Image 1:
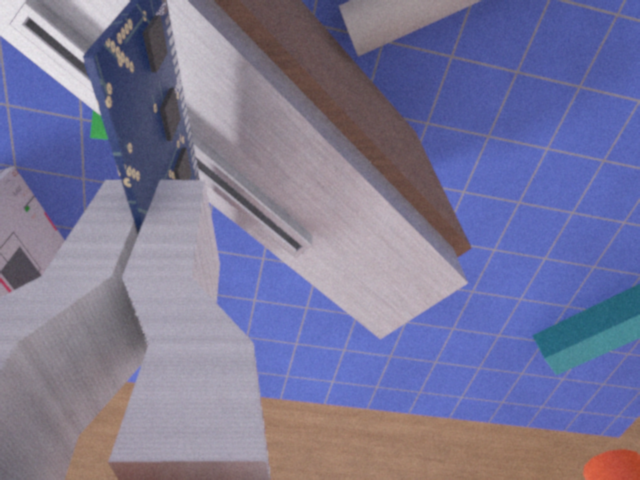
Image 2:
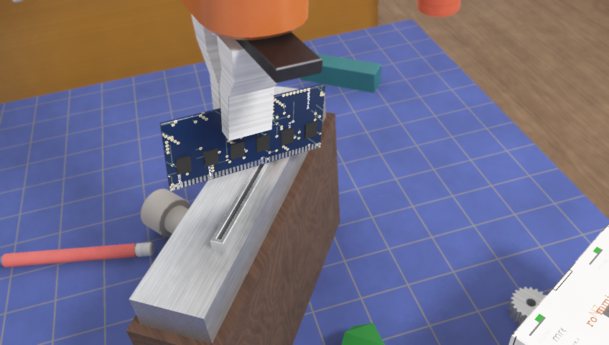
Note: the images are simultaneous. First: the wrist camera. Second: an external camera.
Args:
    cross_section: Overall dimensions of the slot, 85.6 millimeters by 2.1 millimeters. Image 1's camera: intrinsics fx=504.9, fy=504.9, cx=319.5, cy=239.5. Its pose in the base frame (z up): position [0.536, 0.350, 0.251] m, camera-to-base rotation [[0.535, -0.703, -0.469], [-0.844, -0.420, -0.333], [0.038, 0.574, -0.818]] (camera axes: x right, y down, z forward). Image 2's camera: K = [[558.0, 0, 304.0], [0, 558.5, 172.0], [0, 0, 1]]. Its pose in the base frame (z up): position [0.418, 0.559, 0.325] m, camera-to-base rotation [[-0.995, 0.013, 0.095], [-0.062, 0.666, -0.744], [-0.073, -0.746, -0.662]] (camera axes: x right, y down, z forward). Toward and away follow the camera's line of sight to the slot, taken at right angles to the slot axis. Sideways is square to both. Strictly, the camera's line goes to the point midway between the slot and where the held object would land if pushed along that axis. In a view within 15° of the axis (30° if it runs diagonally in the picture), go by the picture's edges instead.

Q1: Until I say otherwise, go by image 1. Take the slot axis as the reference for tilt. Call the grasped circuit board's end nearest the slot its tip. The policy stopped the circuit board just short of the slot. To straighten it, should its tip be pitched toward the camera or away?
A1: Its tip should be pitched away from the camera.
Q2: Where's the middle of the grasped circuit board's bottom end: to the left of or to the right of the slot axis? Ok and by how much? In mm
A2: right, 3.3 mm
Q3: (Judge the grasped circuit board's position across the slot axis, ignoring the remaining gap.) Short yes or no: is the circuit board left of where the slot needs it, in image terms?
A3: No
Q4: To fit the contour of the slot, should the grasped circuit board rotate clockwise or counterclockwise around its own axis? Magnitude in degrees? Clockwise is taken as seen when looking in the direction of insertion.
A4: counterclockwise, 43.0°
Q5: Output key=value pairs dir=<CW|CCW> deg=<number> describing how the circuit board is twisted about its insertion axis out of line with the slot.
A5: dir=CW deg=43.0
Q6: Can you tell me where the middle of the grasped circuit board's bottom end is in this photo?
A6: (193, 160)
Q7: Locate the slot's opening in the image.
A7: (182, 151)
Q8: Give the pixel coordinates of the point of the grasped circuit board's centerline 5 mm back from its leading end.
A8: (189, 172)
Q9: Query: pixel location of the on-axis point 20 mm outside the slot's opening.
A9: (165, 190)
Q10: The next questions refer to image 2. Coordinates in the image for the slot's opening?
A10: (253, 179)
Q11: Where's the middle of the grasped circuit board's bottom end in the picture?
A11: (248, 167)
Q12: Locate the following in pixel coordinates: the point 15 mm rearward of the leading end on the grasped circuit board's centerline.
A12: (248, 144)
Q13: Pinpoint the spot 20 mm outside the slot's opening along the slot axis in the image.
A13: (247, 149)
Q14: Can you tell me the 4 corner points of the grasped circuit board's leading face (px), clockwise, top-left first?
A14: (173, 188), (315, 147), (317, 148), (174, 190)
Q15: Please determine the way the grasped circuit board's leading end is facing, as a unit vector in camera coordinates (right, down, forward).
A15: [-0.05, 0.77, 0.64]
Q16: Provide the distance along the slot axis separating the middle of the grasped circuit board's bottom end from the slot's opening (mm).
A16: 5.3 mm
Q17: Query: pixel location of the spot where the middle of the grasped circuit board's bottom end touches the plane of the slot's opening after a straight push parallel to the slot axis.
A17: (250, 175)
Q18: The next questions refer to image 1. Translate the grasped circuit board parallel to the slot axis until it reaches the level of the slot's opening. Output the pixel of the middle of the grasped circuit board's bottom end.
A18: (197, 151)
